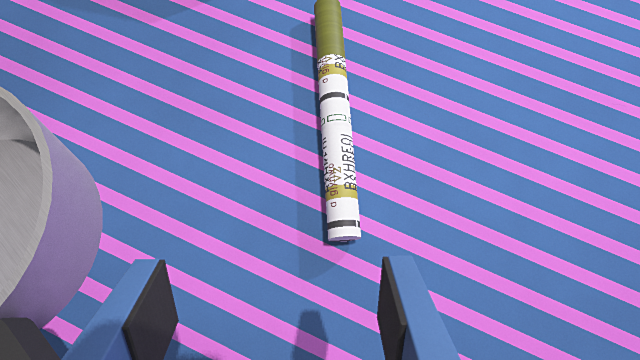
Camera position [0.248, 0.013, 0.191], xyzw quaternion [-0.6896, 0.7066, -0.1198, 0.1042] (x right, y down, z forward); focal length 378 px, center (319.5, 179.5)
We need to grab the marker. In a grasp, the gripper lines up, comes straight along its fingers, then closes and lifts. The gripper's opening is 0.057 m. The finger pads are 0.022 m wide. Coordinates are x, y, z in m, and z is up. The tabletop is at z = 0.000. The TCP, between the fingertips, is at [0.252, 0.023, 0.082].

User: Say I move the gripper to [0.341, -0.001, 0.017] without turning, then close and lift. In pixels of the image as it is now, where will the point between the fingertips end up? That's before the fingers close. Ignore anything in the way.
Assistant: [335, 113]

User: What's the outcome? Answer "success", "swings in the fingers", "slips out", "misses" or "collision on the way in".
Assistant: success

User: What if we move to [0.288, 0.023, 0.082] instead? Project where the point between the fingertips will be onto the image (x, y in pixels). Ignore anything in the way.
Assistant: [277, 168]

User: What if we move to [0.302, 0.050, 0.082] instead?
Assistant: [189, 127]

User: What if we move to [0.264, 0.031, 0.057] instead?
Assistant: [258, 259]

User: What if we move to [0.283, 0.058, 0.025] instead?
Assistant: [208, 224]

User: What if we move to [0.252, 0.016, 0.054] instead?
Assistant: [303, 291]

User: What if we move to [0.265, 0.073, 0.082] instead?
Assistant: [99, 246]

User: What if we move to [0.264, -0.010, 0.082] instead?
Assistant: [390, 242]

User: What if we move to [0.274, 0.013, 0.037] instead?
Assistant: [309, 237]
